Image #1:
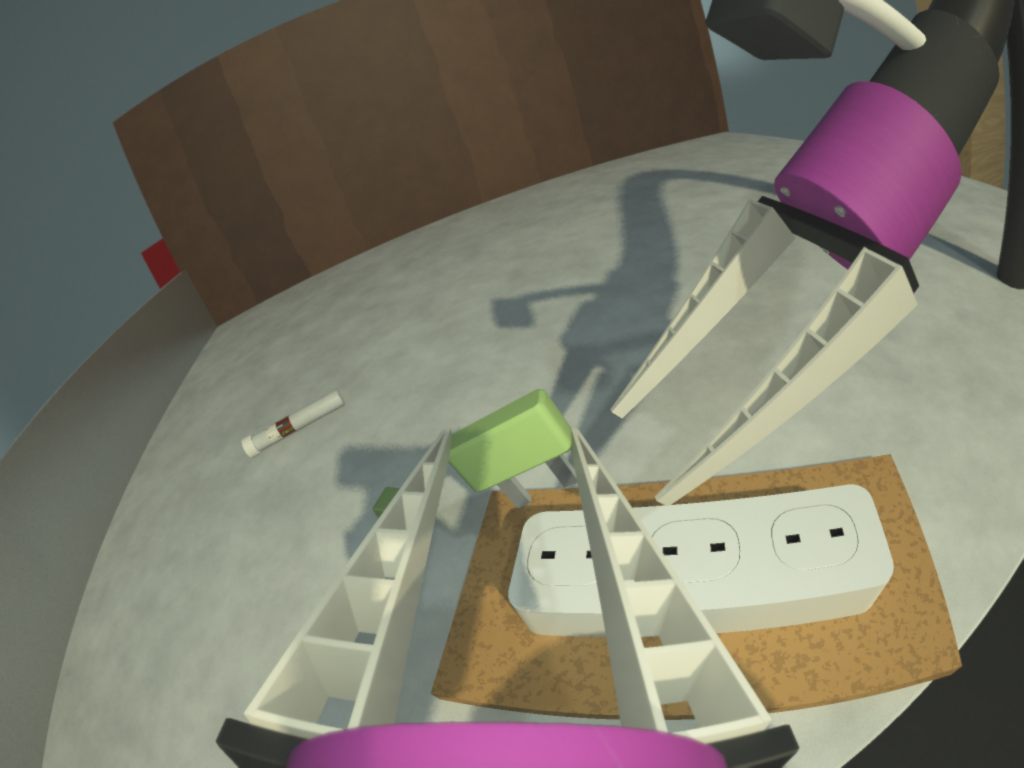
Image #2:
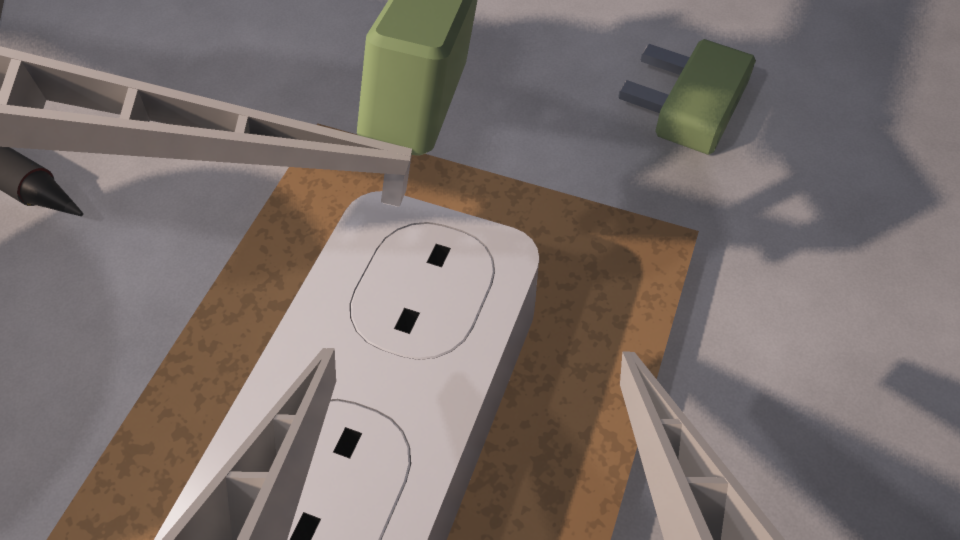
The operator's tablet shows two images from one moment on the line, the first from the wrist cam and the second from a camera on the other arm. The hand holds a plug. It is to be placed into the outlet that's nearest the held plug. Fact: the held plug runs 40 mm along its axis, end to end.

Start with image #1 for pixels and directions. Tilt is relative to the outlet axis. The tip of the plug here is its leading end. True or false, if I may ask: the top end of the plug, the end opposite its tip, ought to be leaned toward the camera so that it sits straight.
True
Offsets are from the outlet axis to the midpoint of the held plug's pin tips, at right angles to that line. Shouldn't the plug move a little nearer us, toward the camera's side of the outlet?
No
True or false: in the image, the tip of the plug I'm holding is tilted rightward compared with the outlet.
True
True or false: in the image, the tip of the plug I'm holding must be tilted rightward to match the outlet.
False
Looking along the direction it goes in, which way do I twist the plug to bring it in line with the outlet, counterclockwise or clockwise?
Twist it 10° clockwise.
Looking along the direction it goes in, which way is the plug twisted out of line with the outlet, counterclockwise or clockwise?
It's twisted 10° counterclockwise out of line.
